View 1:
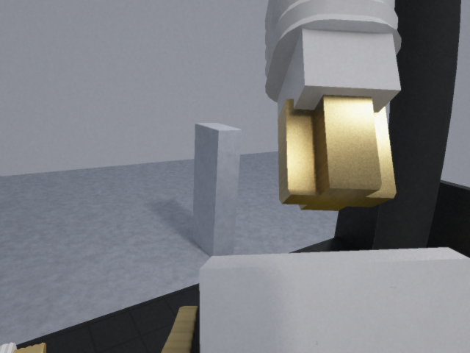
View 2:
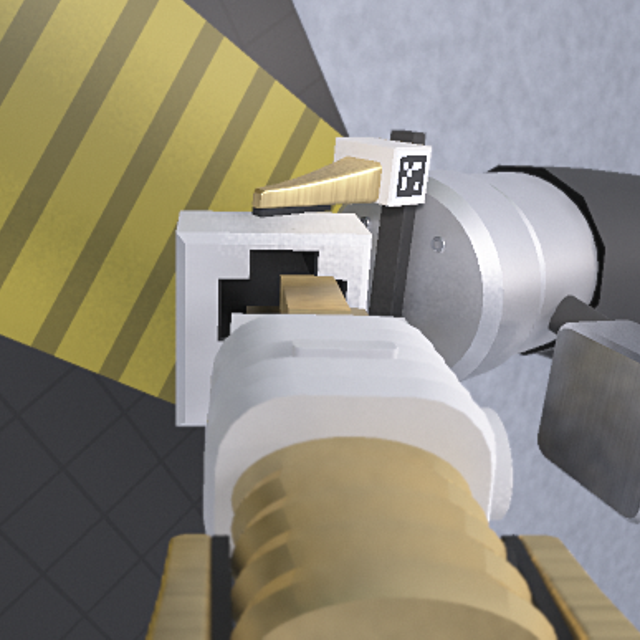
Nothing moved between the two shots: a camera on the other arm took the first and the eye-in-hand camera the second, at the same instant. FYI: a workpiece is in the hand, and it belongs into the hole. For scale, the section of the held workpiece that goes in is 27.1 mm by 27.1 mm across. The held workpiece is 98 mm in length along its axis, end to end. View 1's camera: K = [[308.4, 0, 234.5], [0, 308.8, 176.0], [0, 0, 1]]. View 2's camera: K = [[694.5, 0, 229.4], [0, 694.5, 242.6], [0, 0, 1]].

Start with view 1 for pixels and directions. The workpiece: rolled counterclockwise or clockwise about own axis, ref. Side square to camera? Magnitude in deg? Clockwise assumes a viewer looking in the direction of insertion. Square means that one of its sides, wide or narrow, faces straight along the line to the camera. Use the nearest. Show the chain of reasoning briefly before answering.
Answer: Across its tip, its midline runs from (286, 199) to (382, 202)
Square to the camera, that would run from (285, 203) to (388, 199)
So it's rolled about 21° counterclockwise
Answer: 21° counterclockwise

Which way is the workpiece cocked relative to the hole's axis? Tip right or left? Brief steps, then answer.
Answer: Tip at (334, 201)
50 mm back along its center line: (323, 43)
If it were straight, that would be at (314, 39)
The difference has a component of 7.9 px right
At about 3.42 px/mm, that's 7.9 / 3.42 = 2.3 mm
Its back end leans asin(2.3 / 50) = 3° that way, so its tip points left
Answer: left

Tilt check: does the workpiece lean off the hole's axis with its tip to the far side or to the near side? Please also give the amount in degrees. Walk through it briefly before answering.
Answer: Tip at (334, 201)
50 mm back along its center line: (323, 43)
If it were straight, that would be at (314, 39)
The difference has a component of 5.7 px to the far side
At about 2.07 px/mm, that's 5.7 / 2.07 = 2.8 mm
Its back end leans asin(2.8 / 50) = 3° that way, so its tip points to the near side
Answer: 3° to the near side

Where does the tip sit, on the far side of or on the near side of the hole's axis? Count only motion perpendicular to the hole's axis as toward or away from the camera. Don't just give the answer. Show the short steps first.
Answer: View 1: tip at (334, 201), hole at (333, 252)
View 2: tip at (303, 330), hole at (281, 311)
Let g be the gap along the axis, d the offset away from view 1's camera, and s the offset to the right in view 1
s ≈ 1.8 mm
In view 1 it looks 13.0 mm out along the axis: 1.0 g - 0.01 d = 13.0
In view 2 it looks 3.8 mm across the axis (right is positive): -0.8 d + 0.59 s = 3.8
Solving: g = 13.0 mm, d = -3.4 mm
Answer: near side

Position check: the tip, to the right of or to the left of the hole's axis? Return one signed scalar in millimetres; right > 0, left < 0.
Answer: 1.8

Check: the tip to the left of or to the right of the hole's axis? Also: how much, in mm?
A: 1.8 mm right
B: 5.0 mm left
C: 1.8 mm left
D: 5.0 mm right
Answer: A
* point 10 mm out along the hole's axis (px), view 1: (328, 214)
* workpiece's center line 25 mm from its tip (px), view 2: (315, 373)
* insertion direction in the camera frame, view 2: [-0.02, -0.28, 0.96]
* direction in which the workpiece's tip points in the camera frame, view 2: [0.01, -0.22, 0.98]
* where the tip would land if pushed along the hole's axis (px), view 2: (297, 309)
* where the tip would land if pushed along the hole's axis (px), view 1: (340, 251)
